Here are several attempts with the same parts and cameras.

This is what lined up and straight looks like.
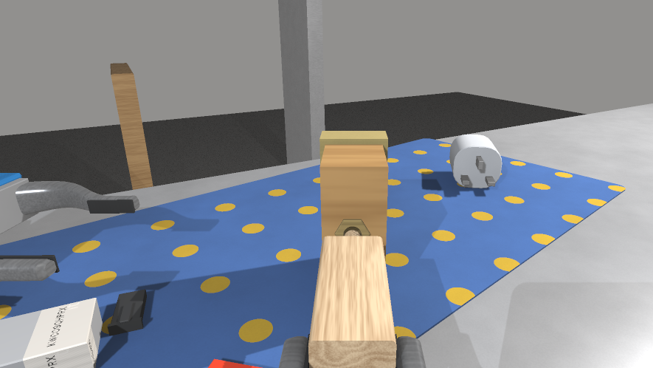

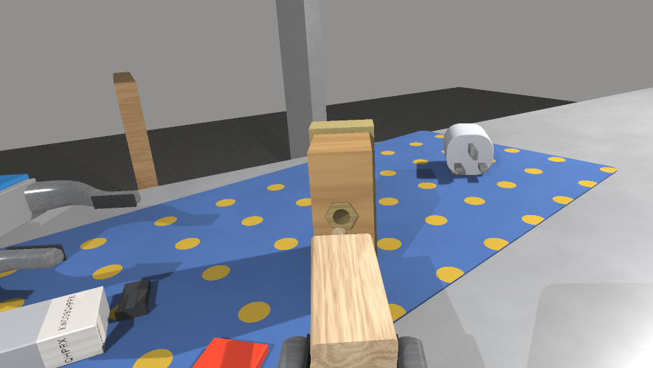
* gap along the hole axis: 14.6 mm

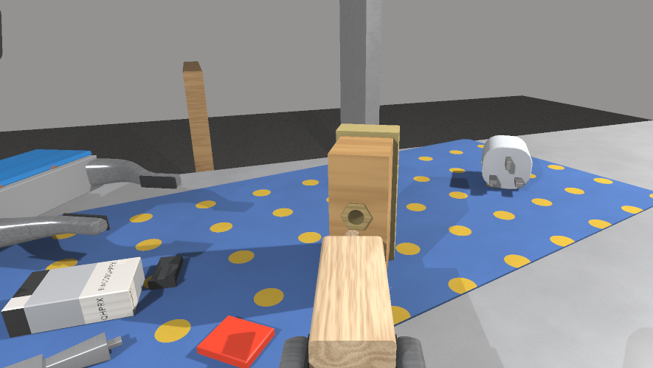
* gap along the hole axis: 22.0 mm
